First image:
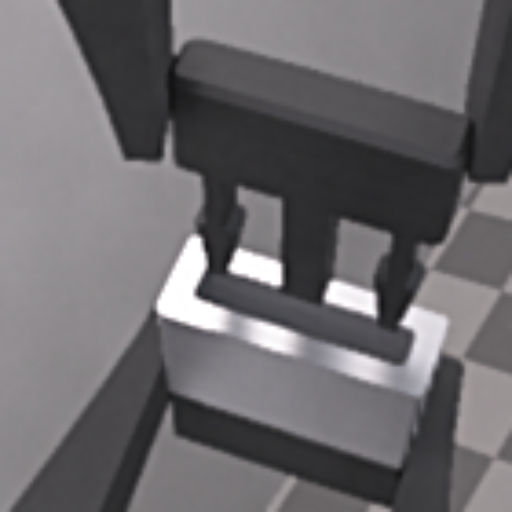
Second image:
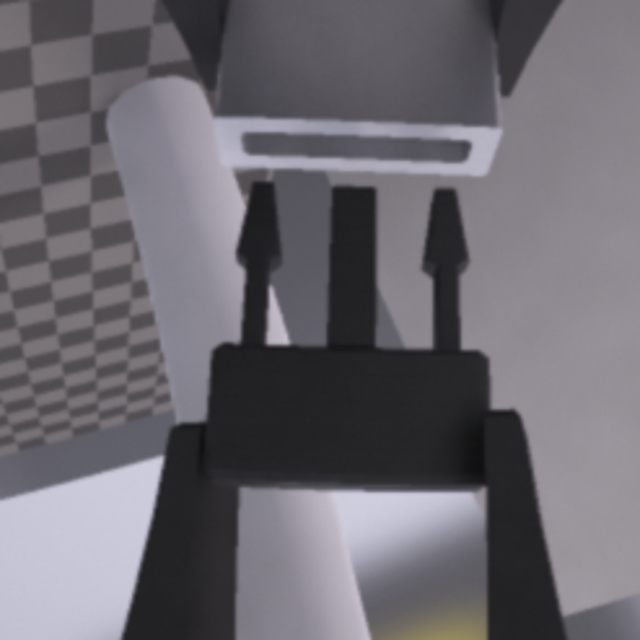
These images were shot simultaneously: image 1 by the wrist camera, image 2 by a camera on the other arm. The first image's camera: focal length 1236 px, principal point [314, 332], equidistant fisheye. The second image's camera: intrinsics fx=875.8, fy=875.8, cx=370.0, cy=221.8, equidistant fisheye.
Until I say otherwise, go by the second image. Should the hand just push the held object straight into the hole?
Yes. It's lined up and straight, so push it straight in.

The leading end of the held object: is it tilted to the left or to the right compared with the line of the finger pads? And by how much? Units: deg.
0°

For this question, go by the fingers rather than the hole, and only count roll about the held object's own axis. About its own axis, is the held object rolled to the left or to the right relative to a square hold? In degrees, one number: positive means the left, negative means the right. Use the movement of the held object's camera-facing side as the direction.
-16
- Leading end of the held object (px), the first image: [306, 287]
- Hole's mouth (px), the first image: [303, 314]
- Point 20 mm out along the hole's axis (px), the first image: [309, 232]
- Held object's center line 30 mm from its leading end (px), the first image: [316, 149]
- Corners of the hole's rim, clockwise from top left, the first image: [205, 261], [418, 330], [405, 369], [188, 298]
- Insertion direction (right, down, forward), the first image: [-0.05, 0.51, 0.86]
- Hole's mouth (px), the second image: [356, 147]
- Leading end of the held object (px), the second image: [354, 192]
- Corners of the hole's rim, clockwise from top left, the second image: [239, 131], [473, 140], [466, 163], [243, 155]
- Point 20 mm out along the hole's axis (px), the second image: [353, 280]
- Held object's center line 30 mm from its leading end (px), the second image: [349, 409]
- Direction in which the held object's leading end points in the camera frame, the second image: [0.01, -0.90, 0.43]
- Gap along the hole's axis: 7.2 mm
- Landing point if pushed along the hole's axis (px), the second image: [355, 147]
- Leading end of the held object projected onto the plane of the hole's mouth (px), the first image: [304, 314]

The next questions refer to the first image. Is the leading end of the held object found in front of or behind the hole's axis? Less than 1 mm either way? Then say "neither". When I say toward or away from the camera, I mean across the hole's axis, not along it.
neither
